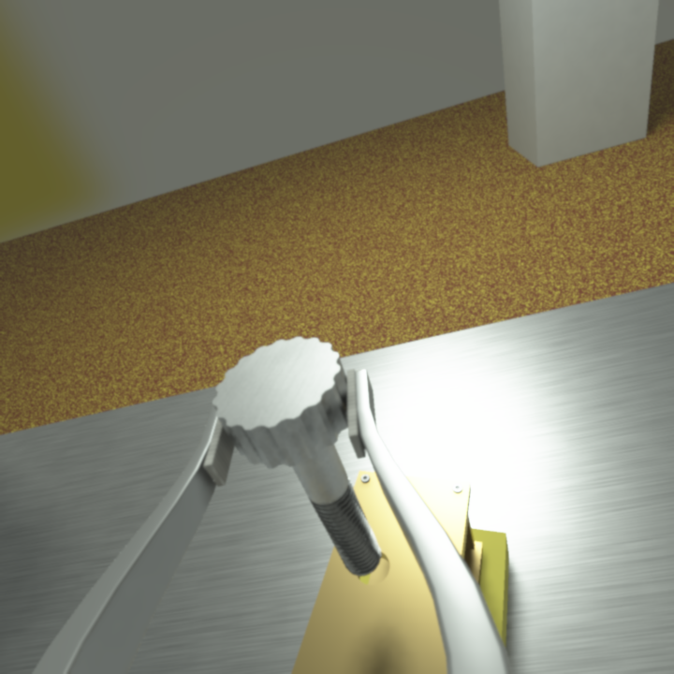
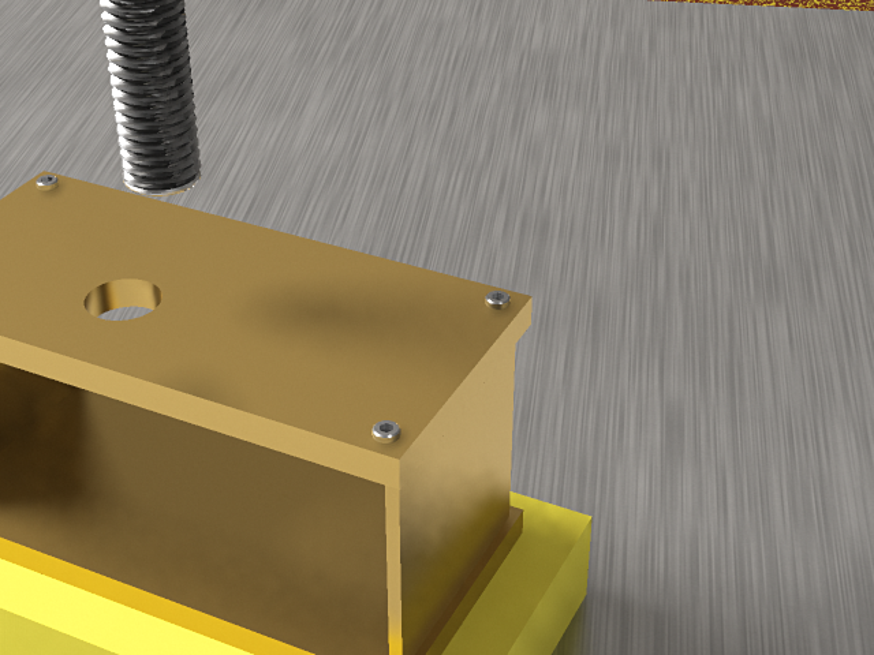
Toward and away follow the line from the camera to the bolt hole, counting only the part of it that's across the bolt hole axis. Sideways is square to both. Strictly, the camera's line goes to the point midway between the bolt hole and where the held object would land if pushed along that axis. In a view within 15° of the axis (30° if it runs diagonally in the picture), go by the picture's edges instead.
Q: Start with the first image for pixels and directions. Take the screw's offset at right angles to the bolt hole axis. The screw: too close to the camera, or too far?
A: Too close
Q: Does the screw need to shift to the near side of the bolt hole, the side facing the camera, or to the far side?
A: far
